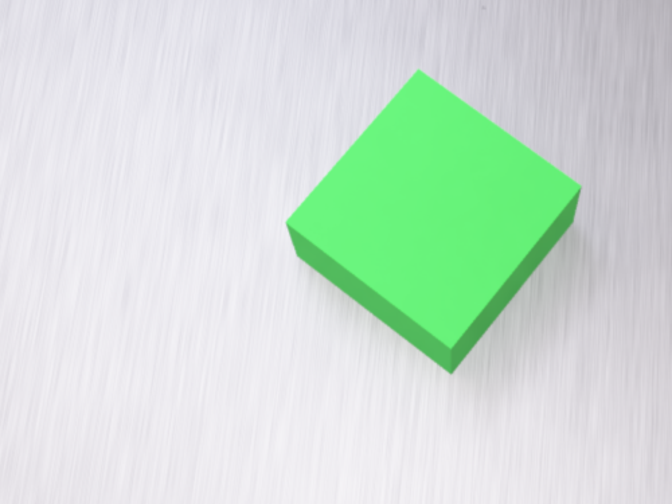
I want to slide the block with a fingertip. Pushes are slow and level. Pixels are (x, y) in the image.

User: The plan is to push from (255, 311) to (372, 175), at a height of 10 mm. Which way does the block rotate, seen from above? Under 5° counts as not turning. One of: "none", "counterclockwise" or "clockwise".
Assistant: clockwise
